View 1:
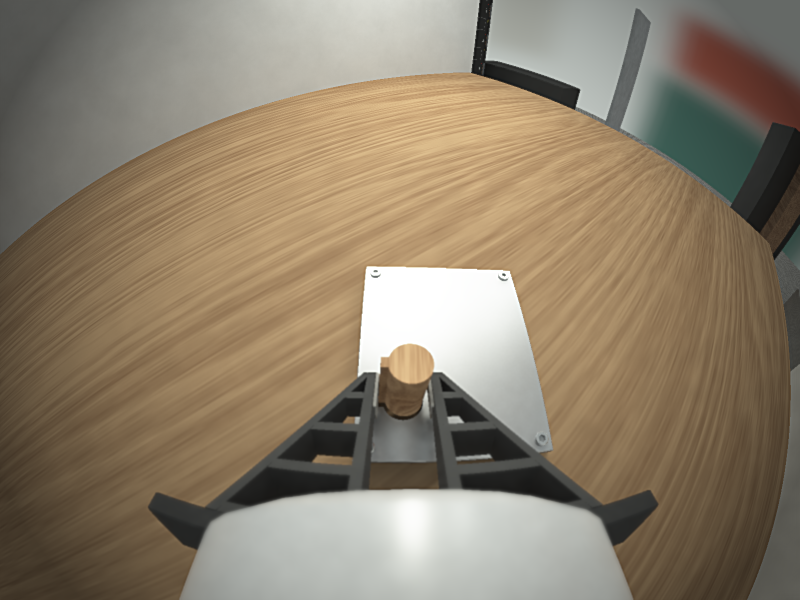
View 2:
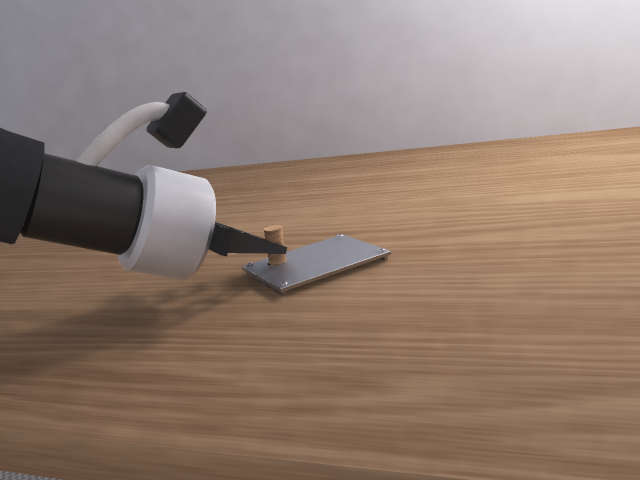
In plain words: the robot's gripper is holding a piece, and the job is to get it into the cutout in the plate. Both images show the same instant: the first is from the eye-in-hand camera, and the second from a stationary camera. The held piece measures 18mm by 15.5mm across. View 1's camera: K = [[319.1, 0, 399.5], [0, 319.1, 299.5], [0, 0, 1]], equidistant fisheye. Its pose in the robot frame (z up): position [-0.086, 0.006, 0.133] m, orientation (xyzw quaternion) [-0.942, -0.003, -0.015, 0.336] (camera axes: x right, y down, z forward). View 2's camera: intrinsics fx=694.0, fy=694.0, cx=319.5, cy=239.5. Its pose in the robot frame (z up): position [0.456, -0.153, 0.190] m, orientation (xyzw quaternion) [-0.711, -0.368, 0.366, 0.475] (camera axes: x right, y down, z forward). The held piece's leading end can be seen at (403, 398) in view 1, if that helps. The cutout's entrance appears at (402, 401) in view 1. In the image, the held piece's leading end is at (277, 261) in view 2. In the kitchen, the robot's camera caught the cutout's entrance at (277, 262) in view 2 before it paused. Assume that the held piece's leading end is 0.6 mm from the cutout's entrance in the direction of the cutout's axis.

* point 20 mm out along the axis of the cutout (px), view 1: (404, 381)
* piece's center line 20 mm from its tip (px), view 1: (408, 377)
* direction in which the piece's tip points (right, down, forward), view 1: [-0.07, 0.65, 0.75]
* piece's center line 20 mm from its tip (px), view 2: (274, 239)
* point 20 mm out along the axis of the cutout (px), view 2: (272, 240)
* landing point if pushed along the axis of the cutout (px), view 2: (278, 262)
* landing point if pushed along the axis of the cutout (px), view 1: (403, 399)
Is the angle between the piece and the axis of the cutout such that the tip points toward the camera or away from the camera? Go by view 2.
away
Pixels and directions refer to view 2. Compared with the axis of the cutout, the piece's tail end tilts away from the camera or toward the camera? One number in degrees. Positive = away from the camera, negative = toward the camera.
-1.8
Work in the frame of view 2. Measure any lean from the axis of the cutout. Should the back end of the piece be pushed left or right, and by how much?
Left, 2.4°
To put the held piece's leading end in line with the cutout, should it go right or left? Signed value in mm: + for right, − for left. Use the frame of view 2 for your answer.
-0.9
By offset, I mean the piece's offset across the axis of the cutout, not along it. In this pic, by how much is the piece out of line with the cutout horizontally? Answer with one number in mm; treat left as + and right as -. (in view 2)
-0.9 mm
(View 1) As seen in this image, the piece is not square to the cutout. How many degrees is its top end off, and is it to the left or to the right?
2.3 degrees, to the right
